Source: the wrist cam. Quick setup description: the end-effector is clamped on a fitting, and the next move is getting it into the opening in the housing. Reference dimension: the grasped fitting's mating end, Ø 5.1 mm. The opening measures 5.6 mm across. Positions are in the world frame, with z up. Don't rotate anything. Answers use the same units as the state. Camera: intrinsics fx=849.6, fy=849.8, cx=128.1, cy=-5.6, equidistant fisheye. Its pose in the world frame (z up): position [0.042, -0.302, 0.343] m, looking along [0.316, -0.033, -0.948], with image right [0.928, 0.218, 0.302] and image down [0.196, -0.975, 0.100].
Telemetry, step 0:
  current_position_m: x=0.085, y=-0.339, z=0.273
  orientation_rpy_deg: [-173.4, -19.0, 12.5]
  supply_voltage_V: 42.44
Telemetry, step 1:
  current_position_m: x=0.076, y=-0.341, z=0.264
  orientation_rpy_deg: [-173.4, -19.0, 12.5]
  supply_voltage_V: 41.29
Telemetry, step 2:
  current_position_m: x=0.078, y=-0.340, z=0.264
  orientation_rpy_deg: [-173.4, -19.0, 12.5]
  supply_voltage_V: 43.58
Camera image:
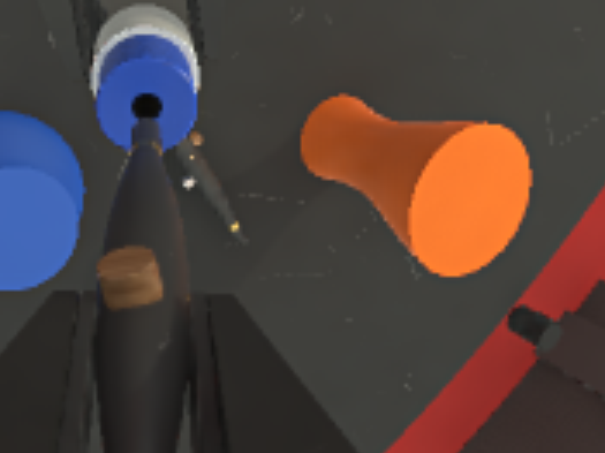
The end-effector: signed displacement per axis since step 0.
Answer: x=-0.007, y=-0.001, z=-0.009
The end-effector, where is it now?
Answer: x=0.078, y=-0.340, z=0.264
